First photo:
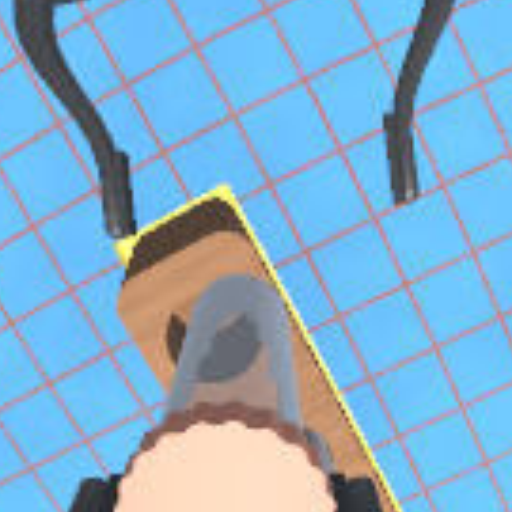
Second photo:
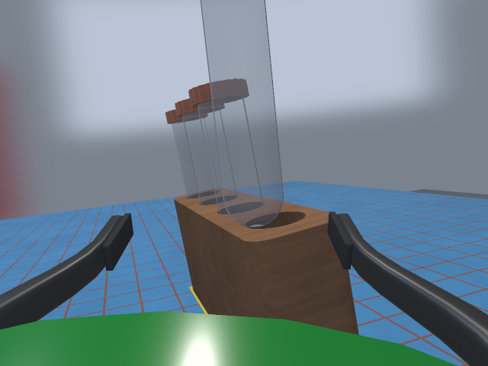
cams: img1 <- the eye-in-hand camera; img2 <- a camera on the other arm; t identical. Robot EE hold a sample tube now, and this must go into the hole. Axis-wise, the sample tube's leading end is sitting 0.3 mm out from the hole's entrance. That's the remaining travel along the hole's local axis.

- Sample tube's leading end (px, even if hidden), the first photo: (240, 310)
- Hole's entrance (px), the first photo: (213, 338)
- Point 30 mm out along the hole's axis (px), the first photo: (218, 374)
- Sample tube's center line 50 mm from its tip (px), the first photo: (235, 370)
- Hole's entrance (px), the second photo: (275, 219)
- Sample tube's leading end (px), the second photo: (256, 225)
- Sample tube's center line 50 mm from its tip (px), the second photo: (243, 100)
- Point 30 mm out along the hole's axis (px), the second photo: (262, 149)
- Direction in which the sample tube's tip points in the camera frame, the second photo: [0.11, 0.99, 0.13]
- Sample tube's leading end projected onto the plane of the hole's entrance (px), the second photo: (256, 226)
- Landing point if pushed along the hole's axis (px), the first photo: (240, 309)

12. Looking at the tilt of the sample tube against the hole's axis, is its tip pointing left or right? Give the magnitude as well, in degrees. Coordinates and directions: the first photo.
Right, 5°

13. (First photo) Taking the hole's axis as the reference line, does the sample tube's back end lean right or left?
Left

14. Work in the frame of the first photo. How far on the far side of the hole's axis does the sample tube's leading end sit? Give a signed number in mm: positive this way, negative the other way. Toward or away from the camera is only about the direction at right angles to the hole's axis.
-6.3

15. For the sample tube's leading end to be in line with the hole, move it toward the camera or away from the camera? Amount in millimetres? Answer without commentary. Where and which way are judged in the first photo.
Away, 6.3 mm

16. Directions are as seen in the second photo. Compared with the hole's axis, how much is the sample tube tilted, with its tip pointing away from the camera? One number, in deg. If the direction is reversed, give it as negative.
1

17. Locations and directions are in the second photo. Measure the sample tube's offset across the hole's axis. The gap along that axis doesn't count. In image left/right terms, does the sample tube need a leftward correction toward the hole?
No

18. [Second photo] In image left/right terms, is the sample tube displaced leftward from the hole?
Yes
